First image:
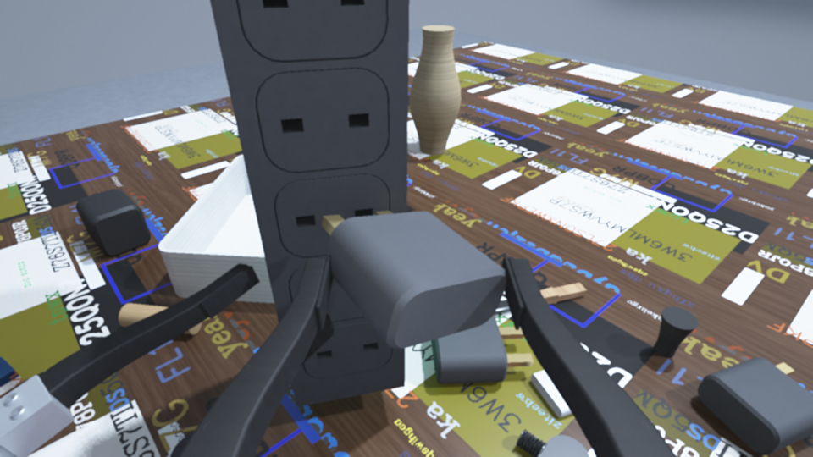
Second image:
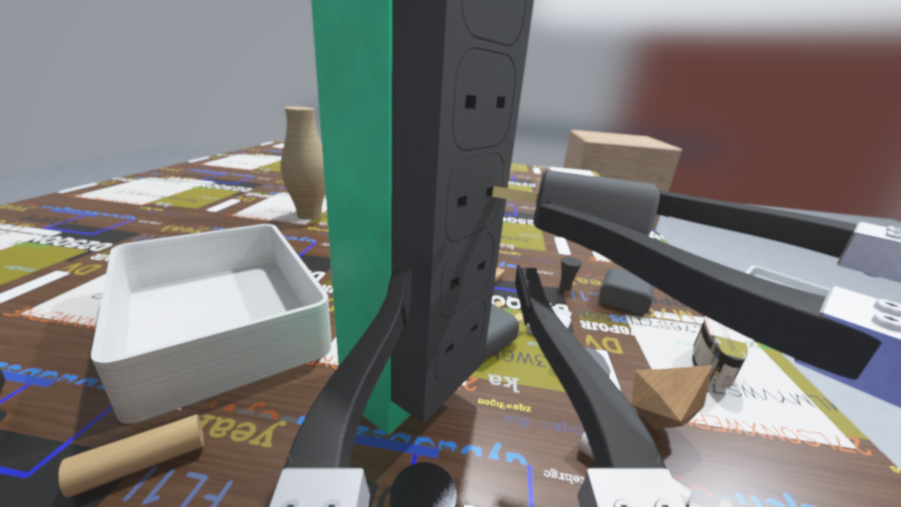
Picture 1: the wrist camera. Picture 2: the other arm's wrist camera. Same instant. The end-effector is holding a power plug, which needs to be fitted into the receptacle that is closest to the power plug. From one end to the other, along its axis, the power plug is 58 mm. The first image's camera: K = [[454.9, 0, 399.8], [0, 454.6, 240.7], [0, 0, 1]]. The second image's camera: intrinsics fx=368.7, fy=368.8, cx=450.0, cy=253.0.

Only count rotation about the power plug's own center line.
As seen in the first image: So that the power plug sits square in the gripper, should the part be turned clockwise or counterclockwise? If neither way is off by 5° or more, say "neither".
Counterclockwise
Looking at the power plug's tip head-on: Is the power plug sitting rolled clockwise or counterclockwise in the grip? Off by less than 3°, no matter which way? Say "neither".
Counterclockwise
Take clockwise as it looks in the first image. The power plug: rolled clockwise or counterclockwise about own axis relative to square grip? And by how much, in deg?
Clockwise, 15°
